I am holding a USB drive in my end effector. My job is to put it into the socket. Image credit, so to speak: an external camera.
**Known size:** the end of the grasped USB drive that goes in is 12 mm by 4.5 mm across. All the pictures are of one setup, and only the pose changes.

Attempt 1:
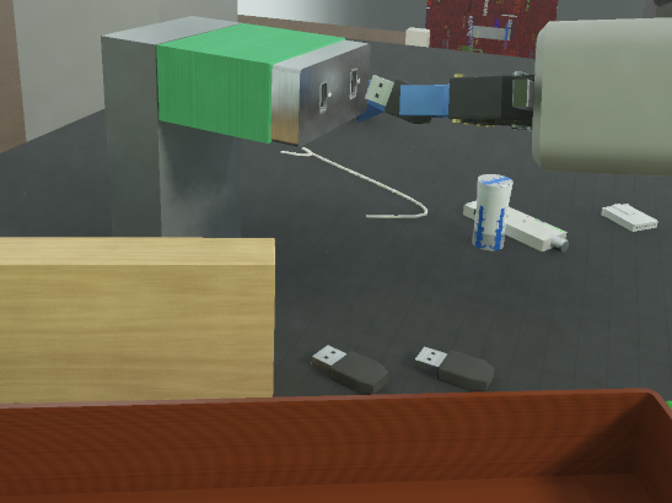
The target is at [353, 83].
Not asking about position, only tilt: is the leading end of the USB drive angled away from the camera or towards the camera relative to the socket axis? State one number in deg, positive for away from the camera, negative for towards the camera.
-2
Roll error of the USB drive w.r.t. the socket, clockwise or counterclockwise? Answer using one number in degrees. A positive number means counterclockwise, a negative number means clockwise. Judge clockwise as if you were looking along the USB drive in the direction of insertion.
-16
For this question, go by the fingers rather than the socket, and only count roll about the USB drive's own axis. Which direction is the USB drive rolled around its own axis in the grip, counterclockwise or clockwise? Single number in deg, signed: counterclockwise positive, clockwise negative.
0
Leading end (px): [370, 86]
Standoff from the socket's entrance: 8.0 mm

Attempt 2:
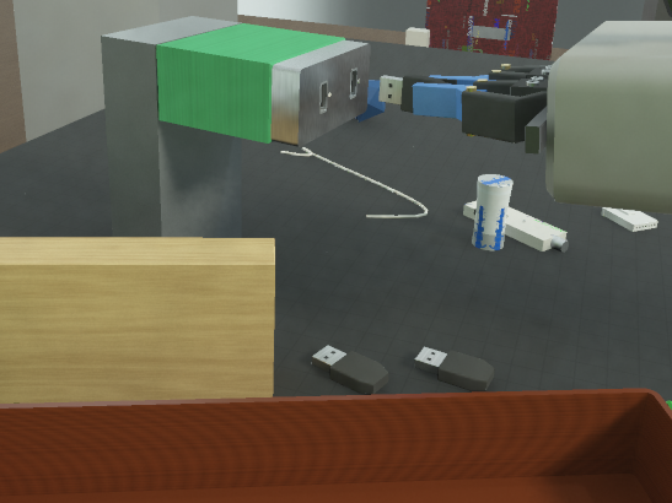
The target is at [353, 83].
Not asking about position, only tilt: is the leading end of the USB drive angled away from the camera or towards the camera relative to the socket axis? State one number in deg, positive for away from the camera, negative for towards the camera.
0
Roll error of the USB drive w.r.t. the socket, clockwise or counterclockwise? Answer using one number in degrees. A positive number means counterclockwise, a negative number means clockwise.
0
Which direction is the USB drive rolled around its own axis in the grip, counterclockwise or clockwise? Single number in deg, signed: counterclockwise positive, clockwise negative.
0
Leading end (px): [381, 88]
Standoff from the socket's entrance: 14.7 mm

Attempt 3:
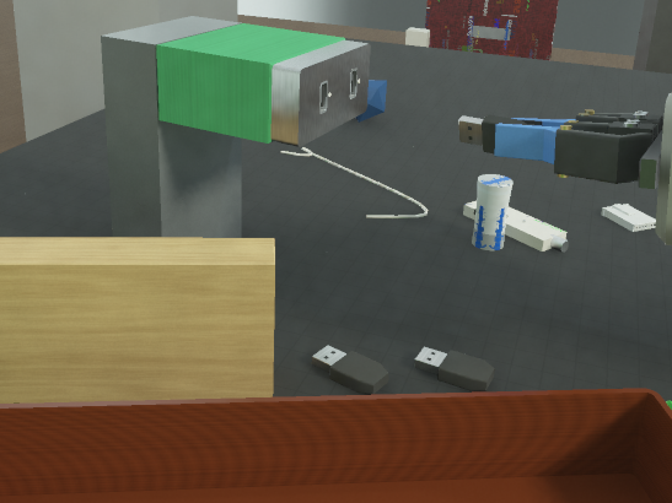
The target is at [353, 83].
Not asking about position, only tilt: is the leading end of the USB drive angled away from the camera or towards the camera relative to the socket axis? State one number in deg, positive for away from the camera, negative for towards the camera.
5
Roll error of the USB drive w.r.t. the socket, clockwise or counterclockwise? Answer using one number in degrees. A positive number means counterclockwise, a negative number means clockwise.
17
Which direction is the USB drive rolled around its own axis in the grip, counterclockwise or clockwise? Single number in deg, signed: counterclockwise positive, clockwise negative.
24
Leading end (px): [460, 128]
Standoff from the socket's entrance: 55.7 mm

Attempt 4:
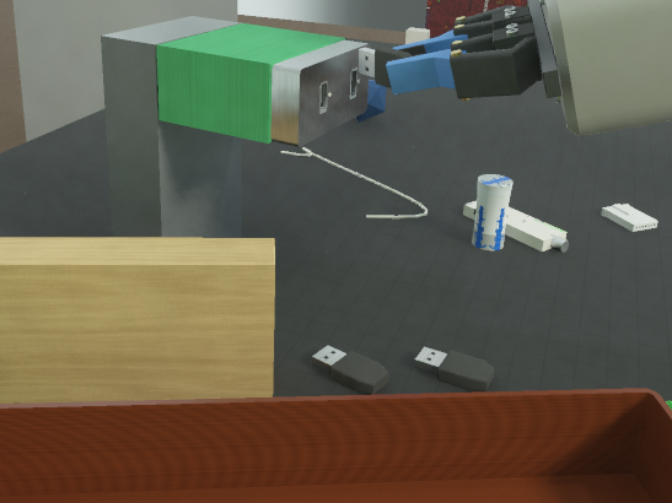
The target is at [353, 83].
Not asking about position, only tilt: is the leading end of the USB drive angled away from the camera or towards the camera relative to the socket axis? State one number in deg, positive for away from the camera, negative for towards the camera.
19
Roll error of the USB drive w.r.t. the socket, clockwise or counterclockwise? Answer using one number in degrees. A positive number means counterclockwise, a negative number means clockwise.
6
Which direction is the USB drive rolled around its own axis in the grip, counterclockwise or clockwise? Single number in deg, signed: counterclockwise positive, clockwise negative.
0
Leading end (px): [361, 60]
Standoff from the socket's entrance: 3.5 mm

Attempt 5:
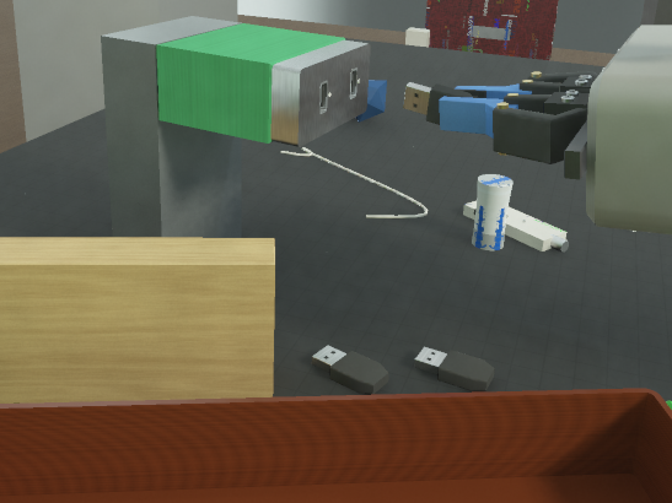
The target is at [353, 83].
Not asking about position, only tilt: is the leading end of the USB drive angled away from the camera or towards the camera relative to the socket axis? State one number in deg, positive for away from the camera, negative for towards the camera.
-4
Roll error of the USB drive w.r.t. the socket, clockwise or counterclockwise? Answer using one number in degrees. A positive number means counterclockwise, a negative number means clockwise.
12
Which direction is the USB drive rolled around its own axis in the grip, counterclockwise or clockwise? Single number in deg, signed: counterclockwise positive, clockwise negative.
10
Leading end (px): [406, 95]
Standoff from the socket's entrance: 31.9 mm

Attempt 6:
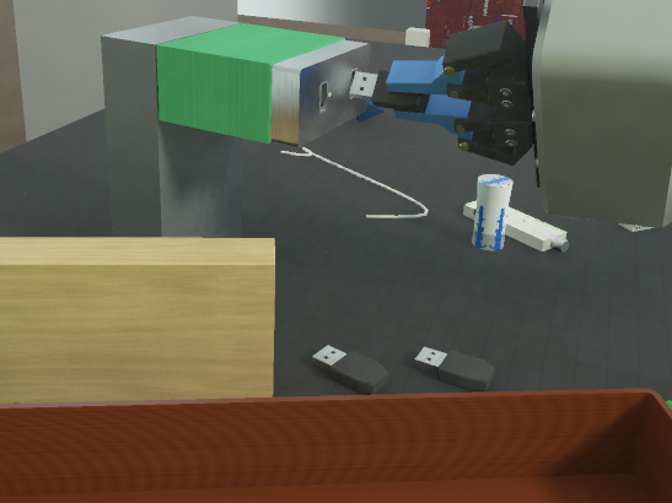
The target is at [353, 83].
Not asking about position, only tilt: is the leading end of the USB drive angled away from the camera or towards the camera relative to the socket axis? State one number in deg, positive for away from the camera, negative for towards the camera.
-5
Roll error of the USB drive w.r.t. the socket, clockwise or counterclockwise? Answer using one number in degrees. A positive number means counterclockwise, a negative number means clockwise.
-38
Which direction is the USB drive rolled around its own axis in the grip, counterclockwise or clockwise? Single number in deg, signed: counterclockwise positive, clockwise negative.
15
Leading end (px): [353, 84]
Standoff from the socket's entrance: 1.0 mm

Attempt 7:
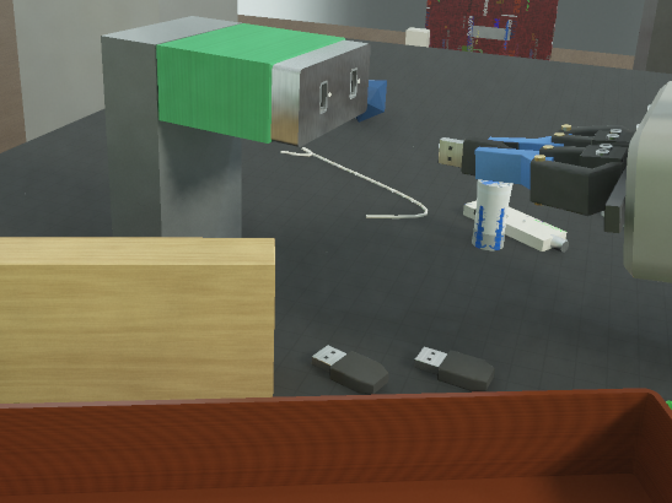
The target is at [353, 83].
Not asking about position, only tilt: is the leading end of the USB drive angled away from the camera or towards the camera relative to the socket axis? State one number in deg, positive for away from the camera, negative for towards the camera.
1
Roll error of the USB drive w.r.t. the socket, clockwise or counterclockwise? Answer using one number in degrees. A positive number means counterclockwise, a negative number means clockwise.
0
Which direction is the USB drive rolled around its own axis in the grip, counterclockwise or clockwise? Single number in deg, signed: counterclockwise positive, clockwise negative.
0
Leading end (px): [440, 150]
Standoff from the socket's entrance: 46.8 mm

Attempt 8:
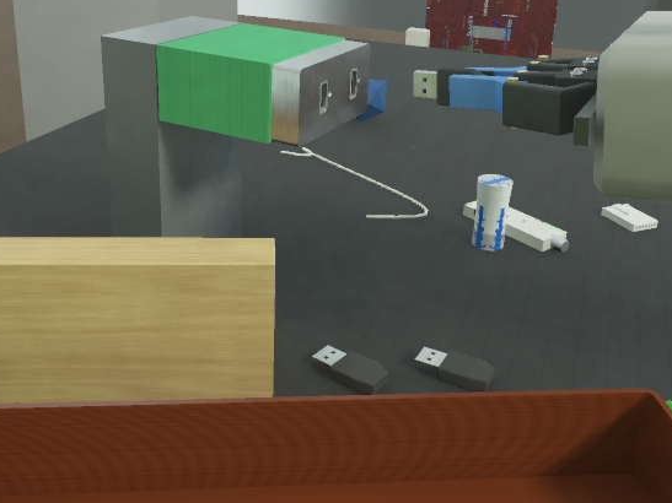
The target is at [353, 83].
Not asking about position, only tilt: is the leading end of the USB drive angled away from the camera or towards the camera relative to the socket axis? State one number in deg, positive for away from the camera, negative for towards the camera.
1
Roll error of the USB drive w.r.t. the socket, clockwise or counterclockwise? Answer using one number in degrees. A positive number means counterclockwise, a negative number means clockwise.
0
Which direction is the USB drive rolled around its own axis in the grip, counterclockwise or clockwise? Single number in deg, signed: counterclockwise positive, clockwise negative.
0
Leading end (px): [415, 83]
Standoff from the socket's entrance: 31.6 mm
